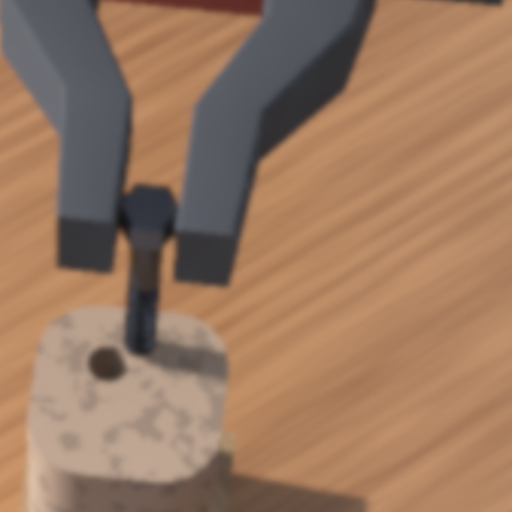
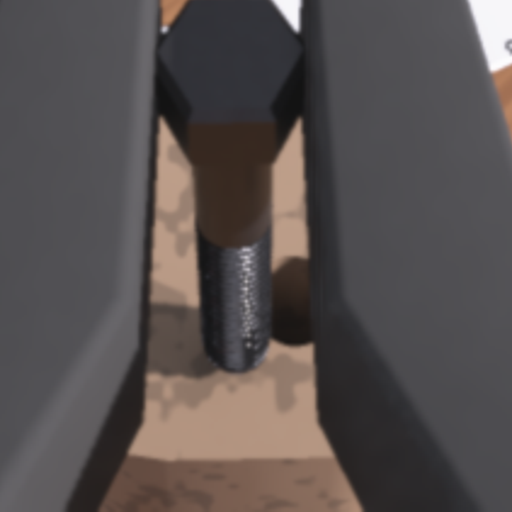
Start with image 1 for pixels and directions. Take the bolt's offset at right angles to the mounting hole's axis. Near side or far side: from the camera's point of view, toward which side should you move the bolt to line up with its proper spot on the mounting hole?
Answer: Near side

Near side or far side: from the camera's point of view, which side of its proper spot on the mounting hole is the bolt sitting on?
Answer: Far side

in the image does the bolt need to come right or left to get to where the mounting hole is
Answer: left

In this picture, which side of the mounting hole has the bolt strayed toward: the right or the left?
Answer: It has strayed toward the right.
